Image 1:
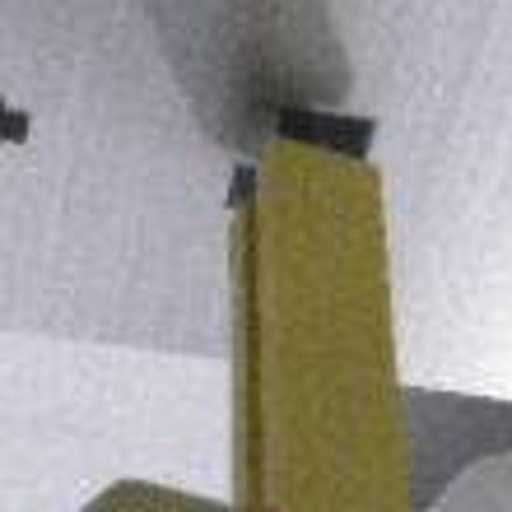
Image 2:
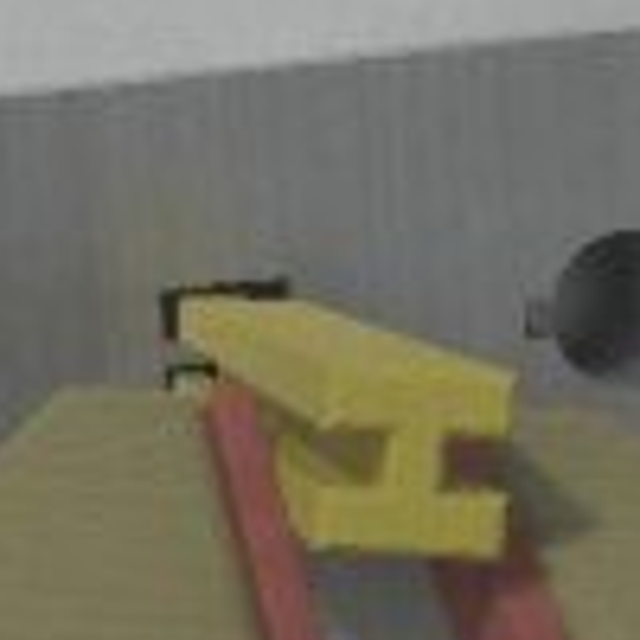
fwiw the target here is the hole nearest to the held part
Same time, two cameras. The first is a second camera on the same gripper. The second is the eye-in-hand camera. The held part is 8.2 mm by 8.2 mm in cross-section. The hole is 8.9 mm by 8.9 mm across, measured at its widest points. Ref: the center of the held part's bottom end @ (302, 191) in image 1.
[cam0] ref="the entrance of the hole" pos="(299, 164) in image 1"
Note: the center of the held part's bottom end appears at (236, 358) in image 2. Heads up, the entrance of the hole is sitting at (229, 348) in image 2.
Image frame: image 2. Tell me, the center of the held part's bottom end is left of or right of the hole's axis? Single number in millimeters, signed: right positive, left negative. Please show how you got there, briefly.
Tip at (236, 358), hole at (229, 348)
Gap along the axis ≈ 3.8 mm
Pushed straight in, it lands at (229, 352)
Its miss has a component of 0.2 px right
Scale that way ≈ 14.48 px/mm
Offset = 0.2 / 14.48 = 0.0 mm
Answer: 0.0
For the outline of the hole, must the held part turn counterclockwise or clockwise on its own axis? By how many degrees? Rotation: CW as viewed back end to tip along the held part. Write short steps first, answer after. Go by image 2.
Across its tip, its midline runs from (232, 418) to (241, 298)
Matched to the hole, that would run from (241, 418) to (232, 298)
So it's rolled about 9° clockwise
Answer: Counterclockwise, 9°
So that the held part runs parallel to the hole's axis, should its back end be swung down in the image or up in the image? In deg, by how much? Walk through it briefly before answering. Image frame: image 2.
Tip at (236, 358)
50 mm back along its center line: (367, 435)
If it were straight, that would be at (367, 476)
The difference has a component of 40.4 px up in the image
At about 20.25 px/mm, that's 40.4 / 20.25 = 2.0 mm
Its back end leans asin(2.0 / 50) = 2° that way, so its tip points down in the image
Answer: Down, 2°
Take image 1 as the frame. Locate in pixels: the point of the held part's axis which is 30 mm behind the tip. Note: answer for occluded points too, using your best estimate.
(316, 480)
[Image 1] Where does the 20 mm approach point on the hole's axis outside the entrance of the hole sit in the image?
(311, 333)
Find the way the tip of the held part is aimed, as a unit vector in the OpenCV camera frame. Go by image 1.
[0.11, -0.74, 0.66]
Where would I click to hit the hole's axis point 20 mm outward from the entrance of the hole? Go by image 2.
(270, 384)
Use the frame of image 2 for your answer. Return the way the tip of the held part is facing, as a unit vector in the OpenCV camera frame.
[0.06, -0.13, 0.99]
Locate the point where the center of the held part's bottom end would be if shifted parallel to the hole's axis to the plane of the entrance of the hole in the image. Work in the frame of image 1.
(300, 161)
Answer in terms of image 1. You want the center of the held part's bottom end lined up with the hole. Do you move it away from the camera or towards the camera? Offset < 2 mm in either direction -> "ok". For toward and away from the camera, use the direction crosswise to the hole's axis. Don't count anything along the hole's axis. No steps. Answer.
ok
